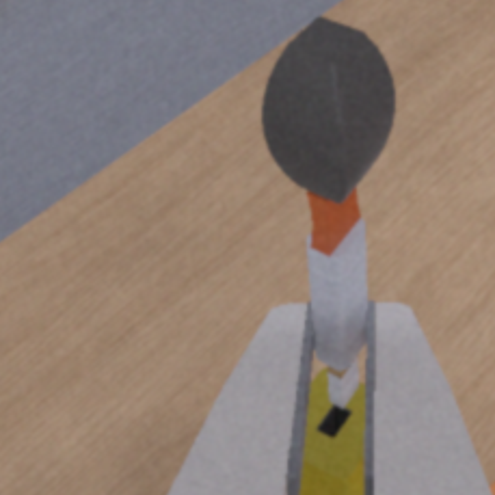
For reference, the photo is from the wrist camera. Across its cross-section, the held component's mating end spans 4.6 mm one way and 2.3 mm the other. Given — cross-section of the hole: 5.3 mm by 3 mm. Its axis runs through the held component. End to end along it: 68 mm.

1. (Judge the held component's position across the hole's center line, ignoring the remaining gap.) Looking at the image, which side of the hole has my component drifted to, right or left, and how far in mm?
Right, 1.7 mm
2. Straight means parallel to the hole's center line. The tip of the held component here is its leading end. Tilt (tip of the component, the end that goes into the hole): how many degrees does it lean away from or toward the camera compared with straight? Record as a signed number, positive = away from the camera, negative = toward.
7°
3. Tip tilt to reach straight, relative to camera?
7° toward the camera.
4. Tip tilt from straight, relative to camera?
7° away from the camera.
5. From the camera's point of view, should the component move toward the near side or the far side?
Toward the far side.
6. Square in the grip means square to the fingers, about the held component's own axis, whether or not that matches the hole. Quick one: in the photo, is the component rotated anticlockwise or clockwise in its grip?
It's rotated clockwise in its grip.
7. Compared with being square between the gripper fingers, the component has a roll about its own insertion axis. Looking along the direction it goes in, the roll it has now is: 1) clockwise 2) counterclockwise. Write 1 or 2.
1
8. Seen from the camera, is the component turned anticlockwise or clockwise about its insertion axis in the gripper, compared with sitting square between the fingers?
Clockwise
